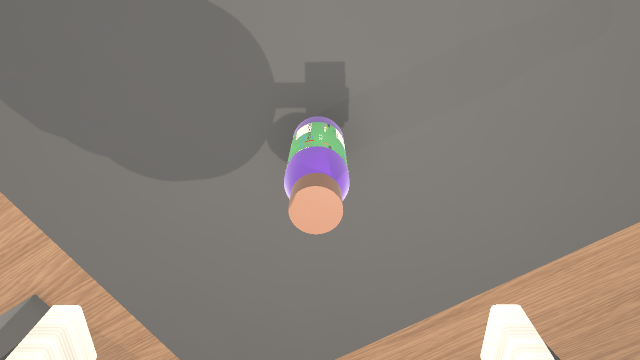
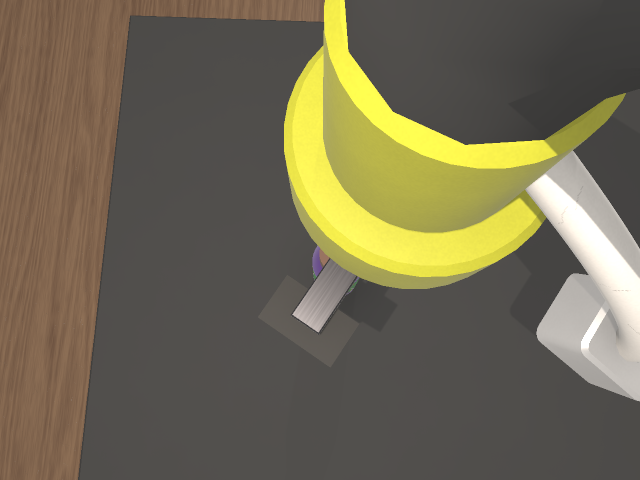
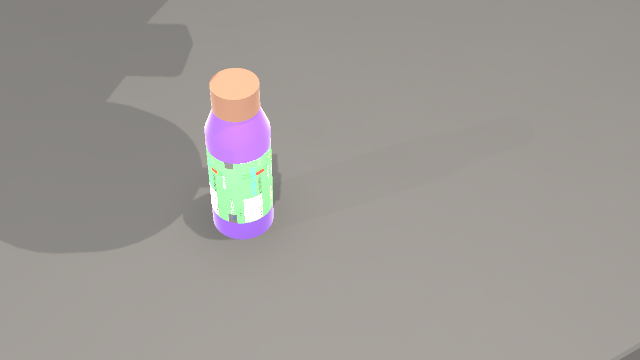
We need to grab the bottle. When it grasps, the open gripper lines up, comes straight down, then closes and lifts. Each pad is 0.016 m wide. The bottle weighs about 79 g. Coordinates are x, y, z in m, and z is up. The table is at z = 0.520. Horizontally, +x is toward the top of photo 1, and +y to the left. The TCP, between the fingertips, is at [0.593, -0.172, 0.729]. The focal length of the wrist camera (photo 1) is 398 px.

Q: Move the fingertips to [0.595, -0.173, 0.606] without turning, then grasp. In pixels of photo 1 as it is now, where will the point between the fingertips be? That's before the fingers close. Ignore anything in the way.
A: [307, 158]

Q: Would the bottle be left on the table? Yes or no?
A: Yes
